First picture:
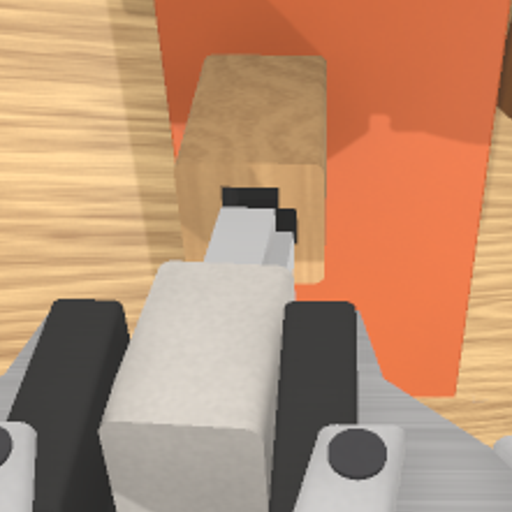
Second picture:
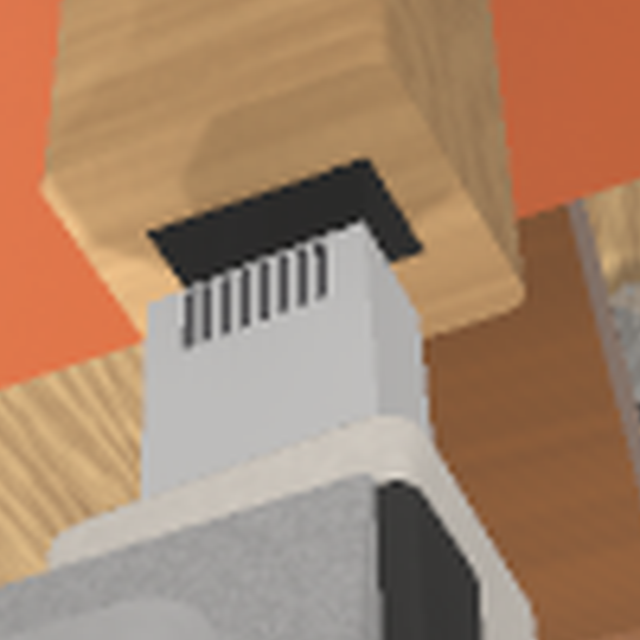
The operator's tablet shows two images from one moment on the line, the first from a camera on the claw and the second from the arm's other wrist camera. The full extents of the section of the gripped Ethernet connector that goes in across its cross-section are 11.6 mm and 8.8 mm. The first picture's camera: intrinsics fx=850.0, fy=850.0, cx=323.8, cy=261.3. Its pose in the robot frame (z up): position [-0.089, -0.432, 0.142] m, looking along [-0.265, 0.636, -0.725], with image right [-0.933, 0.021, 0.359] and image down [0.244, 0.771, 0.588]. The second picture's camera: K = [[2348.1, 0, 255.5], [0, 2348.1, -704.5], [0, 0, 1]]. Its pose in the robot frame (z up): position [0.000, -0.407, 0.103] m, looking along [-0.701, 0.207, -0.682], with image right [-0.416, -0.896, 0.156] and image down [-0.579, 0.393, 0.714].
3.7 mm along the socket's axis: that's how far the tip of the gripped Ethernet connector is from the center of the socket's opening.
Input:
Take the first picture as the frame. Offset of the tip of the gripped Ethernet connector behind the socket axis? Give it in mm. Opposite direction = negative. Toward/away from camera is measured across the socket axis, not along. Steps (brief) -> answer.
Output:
The first picture: leading end at [250, 245], socket at [252, 226]
The second picture: leading end at [283, 306], socket at [286, 242]
Let g be the gap along the axis, d the offset away from the first picture's camera, and s the offset to the right in the first picture
s ≈ 0.1 mm
In the first picture it looks 2.4 mm out along the axis: 0.6 g + 0.8 d = 2.4
In the second picture it looks -0.2 mm across the axis (right is positive): -0.96 d + 0.26 s = -0.2
Solving: g = 3.7 mm, d = 0.2 mm
=> 0.2

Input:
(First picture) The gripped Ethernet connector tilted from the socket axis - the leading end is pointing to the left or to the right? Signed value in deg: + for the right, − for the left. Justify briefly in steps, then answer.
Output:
Leading end at [250, 245]
30 mm back along its center line: [205, 421]
If it were straight, that would be at [225, 432]
The difference has a component of 21.2 px to the left
At about 10.23 px/mm, that's 21.2 / 10.23 = 2.1 mm
Its back end leans asin(2.1 / 30) = 4° that way, so its leading end points to the right
=> 4

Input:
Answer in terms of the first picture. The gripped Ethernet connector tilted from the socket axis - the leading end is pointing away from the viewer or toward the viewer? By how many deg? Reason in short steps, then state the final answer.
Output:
If it were straight, the gripped Ethernet connector would be seen about 38° from end-on
It's seen about 36° from end-on
Its back end leans 38 - 36 = 2° toward the viewer, so its leading end points away from the viewer
=> 2° away
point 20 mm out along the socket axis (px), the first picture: [237, 334]
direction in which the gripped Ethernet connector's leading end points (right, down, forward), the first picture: [0.08, -0.59, 0.81]
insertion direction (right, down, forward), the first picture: [0.02, -0.63, 0.78]
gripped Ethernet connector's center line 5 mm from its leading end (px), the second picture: [285, 388]
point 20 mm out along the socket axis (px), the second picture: [289, 618]
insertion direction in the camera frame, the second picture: [0.00, -0.44, 0.90]
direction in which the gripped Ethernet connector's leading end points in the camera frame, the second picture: [-0.02, -0.37, 0.93]
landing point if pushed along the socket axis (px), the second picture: [282, 244]
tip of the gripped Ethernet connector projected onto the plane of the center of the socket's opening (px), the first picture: [253, 228]
